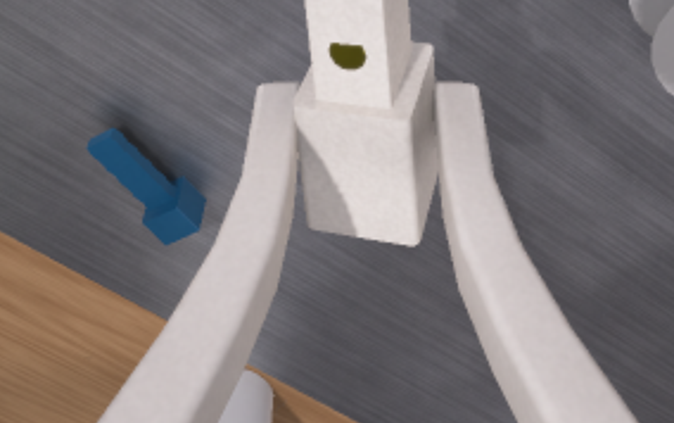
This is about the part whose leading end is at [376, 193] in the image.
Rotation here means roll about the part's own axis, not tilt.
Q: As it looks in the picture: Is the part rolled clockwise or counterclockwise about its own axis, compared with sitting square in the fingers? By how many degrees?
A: 15° clockwise

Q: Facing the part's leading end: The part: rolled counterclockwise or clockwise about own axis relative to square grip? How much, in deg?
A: 15° counterclockwise
